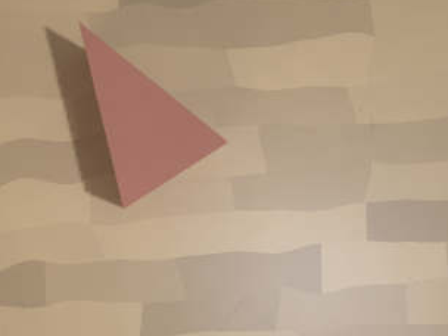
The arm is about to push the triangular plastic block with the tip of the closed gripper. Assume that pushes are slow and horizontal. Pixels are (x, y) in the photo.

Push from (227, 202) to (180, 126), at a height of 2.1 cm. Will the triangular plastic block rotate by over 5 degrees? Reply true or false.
true
